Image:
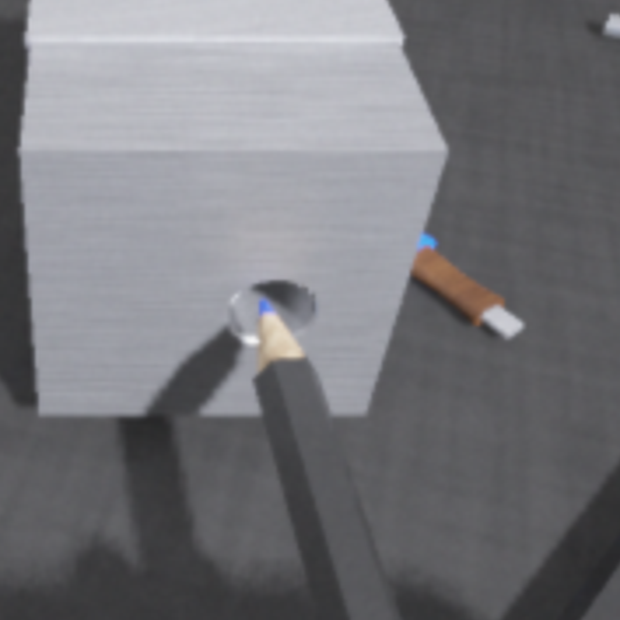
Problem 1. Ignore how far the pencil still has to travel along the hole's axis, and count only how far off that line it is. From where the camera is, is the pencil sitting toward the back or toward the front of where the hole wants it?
front

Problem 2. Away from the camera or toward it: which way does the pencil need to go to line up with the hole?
away

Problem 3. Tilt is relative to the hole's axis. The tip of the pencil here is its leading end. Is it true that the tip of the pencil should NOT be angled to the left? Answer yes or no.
yes

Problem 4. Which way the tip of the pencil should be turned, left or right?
It should be turned to the right.

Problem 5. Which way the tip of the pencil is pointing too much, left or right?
It points too much to the left.

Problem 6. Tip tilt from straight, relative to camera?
3° toward the camera.

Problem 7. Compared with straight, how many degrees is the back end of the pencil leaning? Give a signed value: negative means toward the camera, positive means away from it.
+3°

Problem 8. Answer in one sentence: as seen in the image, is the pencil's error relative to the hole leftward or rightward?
Its error is leftward.

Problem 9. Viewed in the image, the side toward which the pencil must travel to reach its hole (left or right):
Right

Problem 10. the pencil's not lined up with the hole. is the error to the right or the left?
to the left
